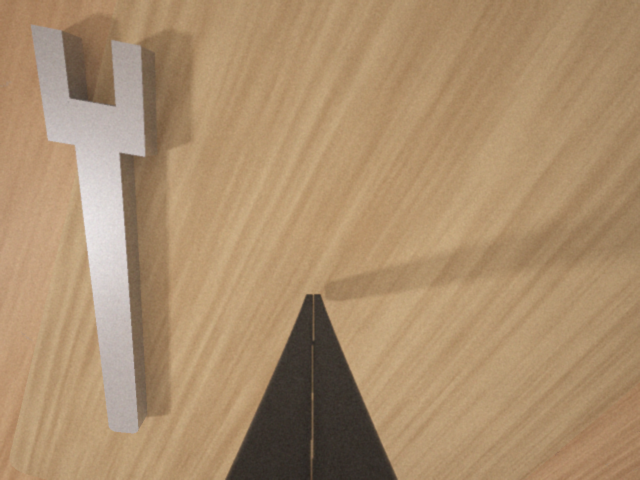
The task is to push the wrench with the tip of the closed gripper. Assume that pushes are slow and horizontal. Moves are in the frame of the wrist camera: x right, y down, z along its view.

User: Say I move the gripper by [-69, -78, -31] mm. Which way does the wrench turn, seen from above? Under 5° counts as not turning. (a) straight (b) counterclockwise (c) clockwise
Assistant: b

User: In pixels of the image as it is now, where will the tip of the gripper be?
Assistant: [70, 55]

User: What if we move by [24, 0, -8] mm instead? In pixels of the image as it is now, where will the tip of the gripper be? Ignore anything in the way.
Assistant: [378, 306]
